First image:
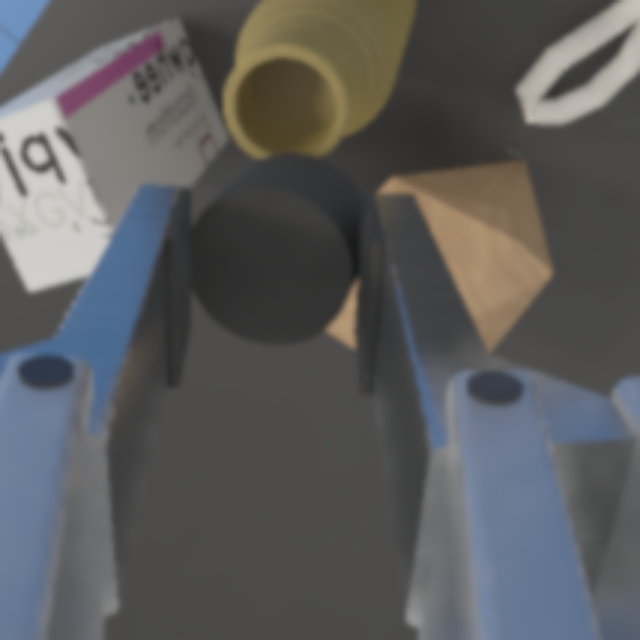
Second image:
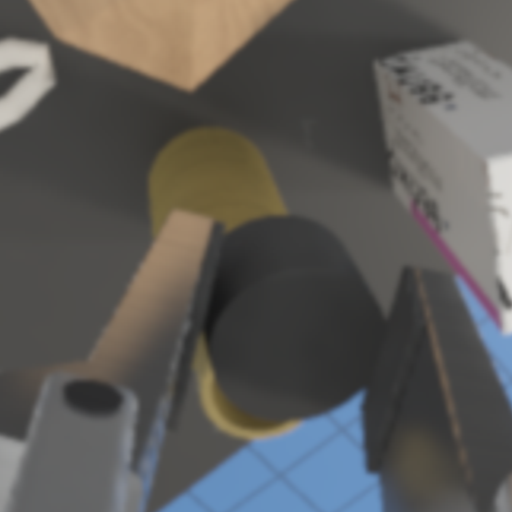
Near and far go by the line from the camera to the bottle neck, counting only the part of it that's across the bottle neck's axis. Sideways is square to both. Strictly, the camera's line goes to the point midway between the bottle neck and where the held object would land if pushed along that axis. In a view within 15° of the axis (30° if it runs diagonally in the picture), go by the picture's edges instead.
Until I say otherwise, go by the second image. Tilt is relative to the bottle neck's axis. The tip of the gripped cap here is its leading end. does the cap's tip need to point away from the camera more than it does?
yes
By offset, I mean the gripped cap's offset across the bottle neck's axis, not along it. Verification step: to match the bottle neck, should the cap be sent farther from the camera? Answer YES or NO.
YES
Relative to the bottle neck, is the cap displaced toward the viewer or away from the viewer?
Toward the viewer
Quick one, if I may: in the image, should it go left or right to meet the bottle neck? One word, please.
left
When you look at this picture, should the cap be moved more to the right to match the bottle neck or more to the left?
left
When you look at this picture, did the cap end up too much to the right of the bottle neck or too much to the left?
right
